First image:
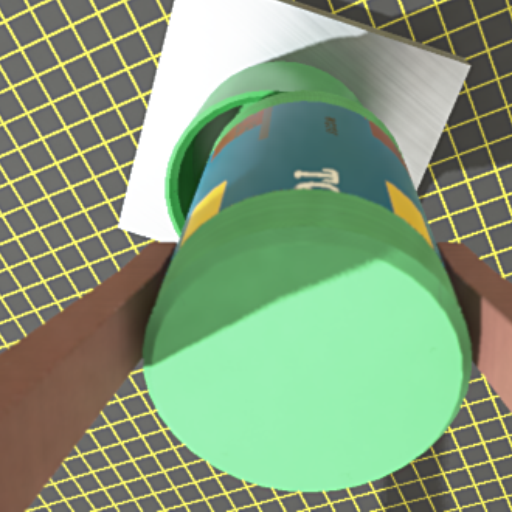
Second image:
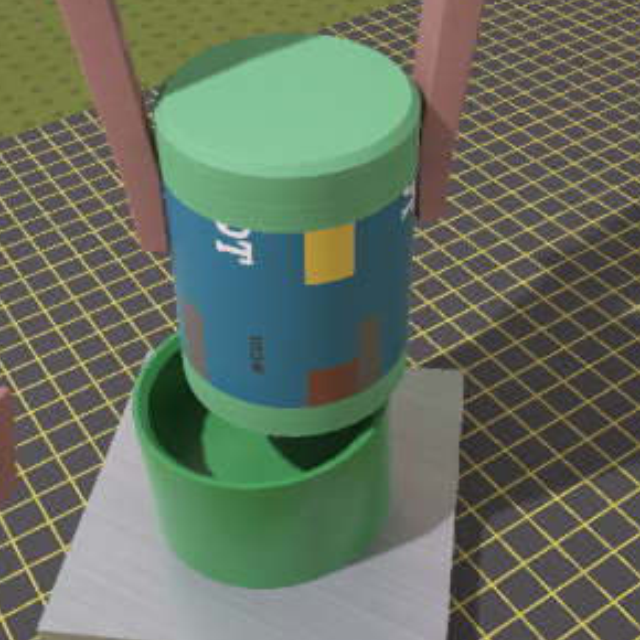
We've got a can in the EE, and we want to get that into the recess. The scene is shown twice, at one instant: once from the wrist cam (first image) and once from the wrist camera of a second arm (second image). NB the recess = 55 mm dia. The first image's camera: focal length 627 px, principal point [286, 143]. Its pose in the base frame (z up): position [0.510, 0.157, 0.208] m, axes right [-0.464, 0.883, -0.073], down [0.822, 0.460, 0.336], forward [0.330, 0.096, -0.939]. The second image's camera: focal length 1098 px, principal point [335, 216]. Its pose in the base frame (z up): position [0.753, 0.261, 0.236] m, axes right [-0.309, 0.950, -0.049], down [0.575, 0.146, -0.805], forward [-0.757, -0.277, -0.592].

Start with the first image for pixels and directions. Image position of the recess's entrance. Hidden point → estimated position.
[272, 197]
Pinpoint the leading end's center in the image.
[305, 183]
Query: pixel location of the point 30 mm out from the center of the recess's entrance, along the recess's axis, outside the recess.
[260, 249]
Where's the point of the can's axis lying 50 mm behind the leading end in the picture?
[305, 290]
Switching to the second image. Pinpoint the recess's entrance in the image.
[260, 386]
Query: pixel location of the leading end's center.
[295, 356]
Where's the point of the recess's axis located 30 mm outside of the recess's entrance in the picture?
[249, 291]
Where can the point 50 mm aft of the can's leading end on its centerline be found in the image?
[290, 191]
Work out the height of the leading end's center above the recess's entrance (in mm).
2.6 mm
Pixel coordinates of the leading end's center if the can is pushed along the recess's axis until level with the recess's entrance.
[296, 364]
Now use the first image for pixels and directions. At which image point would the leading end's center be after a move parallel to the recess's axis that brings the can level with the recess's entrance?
[306, 179]
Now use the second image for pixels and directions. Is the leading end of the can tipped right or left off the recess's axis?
left
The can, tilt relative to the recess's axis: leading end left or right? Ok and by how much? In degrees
left, 3°
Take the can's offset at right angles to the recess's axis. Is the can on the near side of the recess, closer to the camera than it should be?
No
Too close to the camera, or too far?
Too far.
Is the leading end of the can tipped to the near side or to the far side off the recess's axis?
far side
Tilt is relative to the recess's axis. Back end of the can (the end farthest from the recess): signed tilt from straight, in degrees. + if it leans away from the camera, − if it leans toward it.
-2°
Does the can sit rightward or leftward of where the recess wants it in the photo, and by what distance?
Rightward, 9.1 mm
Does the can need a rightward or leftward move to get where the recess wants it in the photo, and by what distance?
Leftward, 9.1 mm
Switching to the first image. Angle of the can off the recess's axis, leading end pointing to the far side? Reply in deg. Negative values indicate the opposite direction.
-1
